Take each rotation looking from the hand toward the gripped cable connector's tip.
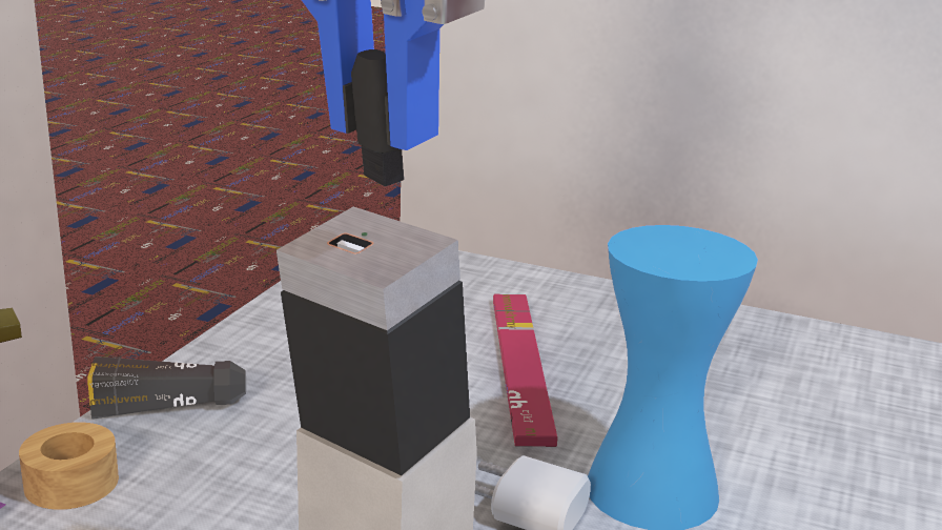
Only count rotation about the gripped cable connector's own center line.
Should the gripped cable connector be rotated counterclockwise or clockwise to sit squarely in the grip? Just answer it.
Counterclockwise
